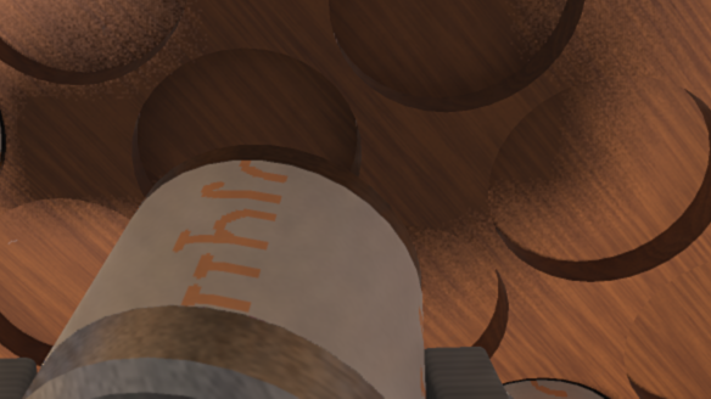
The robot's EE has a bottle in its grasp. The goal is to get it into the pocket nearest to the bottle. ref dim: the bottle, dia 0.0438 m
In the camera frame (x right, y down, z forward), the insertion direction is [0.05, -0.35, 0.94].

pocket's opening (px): (245, 157)
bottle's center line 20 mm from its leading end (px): (245, 363)
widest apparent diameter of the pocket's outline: 229 px
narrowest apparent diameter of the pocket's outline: 205 px
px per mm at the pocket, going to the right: 5.0
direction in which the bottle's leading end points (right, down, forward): [0.23, -0.37, 0.90]
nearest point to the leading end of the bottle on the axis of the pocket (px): (241, 272)
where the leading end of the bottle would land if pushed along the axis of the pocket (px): (268, 152)

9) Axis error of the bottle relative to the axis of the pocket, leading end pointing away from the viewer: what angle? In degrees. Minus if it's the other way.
-2

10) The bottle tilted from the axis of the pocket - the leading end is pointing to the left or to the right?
right

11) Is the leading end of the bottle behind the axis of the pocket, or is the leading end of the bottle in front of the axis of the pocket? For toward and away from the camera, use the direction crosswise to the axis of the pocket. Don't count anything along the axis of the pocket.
in front
